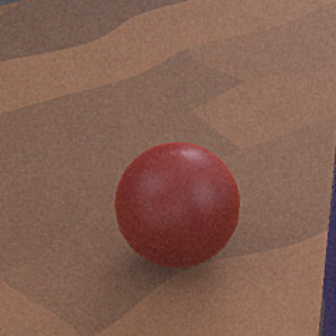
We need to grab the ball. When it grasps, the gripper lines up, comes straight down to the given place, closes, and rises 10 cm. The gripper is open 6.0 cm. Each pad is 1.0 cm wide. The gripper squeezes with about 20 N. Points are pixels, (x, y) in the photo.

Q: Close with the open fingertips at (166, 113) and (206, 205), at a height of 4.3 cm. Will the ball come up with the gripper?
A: No.
